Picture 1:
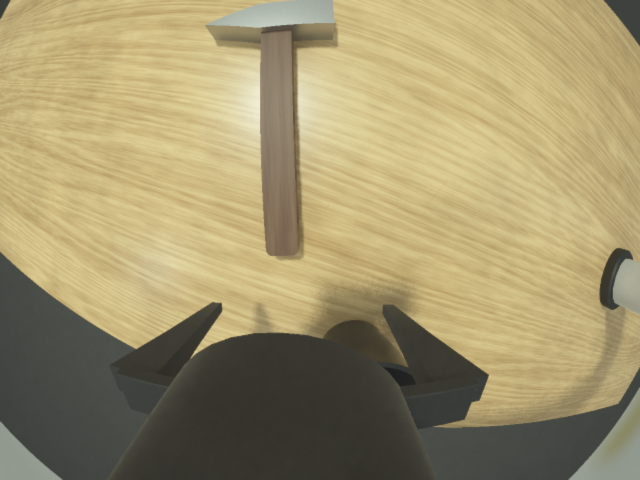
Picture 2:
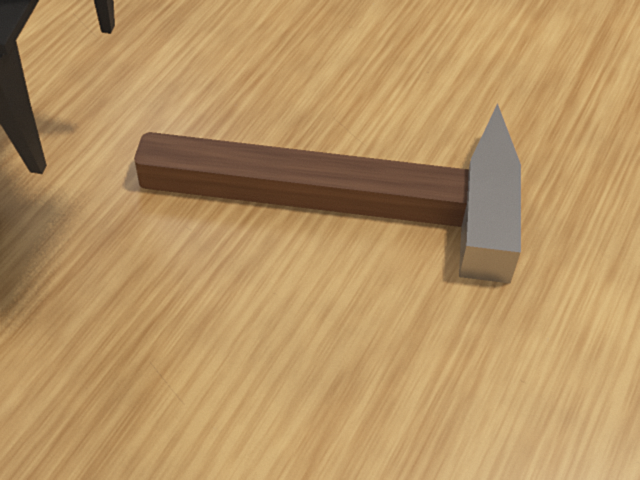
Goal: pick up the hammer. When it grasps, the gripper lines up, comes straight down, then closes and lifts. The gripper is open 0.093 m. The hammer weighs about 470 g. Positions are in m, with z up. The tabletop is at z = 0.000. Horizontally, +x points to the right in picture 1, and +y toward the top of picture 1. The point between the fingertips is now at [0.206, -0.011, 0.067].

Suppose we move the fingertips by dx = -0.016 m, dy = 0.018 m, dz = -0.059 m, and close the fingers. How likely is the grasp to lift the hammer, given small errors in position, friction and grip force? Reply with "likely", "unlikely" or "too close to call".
unlikely

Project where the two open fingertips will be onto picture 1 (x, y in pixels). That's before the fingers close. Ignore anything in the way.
[225, 253] and [345, 255]

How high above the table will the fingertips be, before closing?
0.008 m
